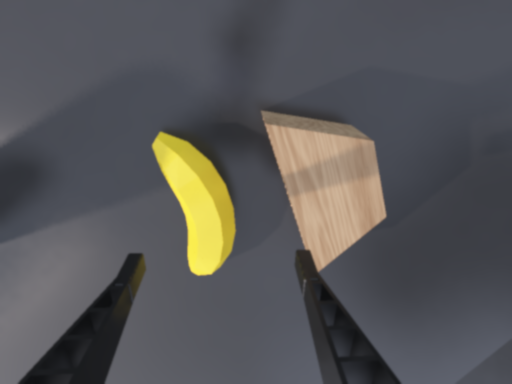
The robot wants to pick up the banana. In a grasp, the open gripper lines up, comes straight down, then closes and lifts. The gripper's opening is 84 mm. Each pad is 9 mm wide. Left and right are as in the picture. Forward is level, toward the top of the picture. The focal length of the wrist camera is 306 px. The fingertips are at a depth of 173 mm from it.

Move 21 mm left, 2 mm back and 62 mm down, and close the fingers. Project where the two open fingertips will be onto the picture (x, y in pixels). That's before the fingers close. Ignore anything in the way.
(138, 211) and (252, 209)

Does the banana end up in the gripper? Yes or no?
Yes
